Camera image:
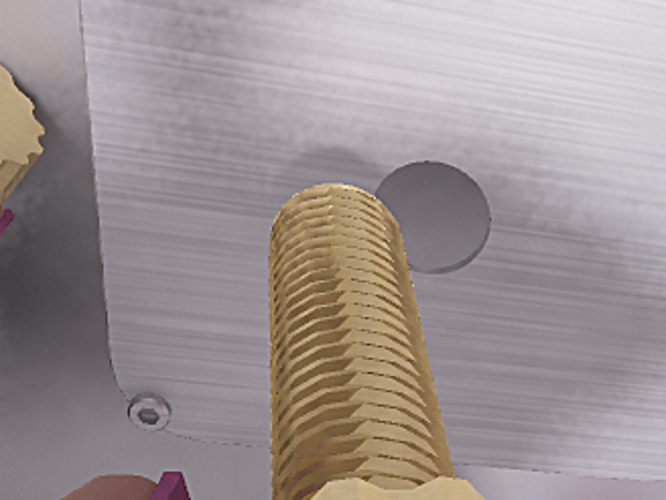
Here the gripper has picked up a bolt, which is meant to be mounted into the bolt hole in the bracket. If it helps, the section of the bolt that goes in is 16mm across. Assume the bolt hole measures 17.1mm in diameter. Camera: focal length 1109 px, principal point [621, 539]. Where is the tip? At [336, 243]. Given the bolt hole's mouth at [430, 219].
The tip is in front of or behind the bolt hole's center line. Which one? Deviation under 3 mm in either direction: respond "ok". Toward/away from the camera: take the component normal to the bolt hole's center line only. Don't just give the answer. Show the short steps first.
Tip at [336, 243], bolt hole at [430, 219]
Gap along the axis ≈ 24.3 mm
Pushed straight in, it lands at [346, 166]
Its miss has a component of 42.6 px toward the viewer
Scale that way ≈ 6.85 px/mm
Offset = 42.6 / 6.85 = 6.2 mm
=> in front
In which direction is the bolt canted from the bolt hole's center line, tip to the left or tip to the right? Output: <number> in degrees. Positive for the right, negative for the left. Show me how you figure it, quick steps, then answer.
Tip at [336, 243]
50 mm back along its center line: [365, 491]
If it were straight, that would be at [302, 495]
The difference has a component of 62.4 px to the right
At about 11.86 px/mm, that's 62.4 / 11.86 = 5.3 mm
Its back end leans asin(5.3 / 50) = 6° that way, so its tip points to the left
=> -6
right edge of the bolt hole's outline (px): [490, 226]
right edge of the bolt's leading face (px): [397, 247]
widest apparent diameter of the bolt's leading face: 124 px
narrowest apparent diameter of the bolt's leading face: 111 px
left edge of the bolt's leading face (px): [273, 239]
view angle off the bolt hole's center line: 24°
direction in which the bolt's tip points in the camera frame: [-0.24, -0.63, 0.74]
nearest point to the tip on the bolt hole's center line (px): [432, 300]
